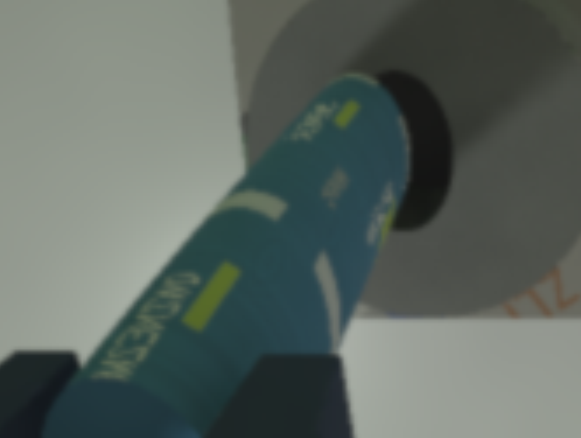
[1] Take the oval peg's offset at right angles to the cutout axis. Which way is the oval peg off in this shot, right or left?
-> It's off to the left.
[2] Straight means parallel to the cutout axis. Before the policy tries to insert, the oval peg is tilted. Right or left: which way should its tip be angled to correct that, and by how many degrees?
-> Right, 4.6 degrees
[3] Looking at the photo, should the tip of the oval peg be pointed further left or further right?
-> It should be pointed further right.
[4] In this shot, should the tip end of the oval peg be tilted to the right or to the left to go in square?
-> It should be tilted to the right.
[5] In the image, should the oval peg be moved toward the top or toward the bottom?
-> Bottom
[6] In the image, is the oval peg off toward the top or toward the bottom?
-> Top
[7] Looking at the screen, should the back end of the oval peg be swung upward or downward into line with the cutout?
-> upward
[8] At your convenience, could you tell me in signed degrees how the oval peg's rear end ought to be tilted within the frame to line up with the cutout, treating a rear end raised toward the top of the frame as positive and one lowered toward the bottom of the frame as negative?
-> +1.6°
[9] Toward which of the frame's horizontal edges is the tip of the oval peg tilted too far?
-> Toward the top edge
